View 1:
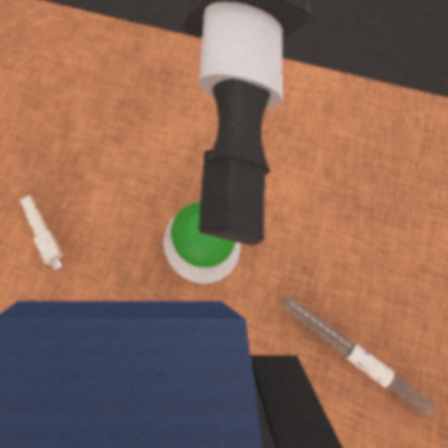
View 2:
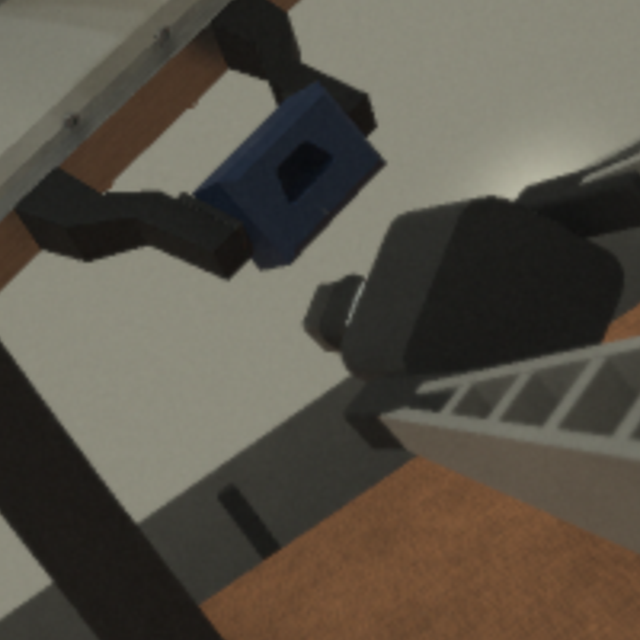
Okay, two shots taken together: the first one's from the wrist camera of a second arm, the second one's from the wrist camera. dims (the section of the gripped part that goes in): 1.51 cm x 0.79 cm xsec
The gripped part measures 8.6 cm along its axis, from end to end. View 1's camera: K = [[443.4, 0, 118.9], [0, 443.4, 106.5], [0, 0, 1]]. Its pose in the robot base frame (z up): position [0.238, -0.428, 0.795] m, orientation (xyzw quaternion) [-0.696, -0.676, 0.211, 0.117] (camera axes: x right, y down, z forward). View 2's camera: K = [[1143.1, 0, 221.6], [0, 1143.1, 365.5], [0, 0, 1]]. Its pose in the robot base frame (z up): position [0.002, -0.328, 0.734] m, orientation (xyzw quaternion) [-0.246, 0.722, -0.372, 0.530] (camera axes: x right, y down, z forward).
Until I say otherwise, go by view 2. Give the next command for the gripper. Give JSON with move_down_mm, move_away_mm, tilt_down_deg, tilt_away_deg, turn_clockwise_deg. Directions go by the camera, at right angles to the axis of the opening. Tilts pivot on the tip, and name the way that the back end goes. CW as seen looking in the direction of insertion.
{"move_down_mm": -30.8, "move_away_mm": 11.0, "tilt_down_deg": -1, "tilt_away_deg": 9, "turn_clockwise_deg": 23}
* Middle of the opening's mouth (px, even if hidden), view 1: [125, 306]
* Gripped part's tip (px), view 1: [235, 237]
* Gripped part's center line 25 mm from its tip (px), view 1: [239, 134]
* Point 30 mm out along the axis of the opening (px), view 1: [124, 137]
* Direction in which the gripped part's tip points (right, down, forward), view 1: [-0.15, 0.89, -0.44]
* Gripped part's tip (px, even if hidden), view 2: [325, 312]
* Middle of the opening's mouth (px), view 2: [302, 168]
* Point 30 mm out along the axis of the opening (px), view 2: [366, 142]
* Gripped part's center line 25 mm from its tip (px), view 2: [365, 313]
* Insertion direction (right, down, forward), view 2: [-0.35, 0.01, 0.94]
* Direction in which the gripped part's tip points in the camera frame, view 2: [-0.21, -0.06, 0.98]
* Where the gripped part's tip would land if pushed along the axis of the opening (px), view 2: [294, 315]
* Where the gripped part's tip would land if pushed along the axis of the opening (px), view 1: [245, 317]
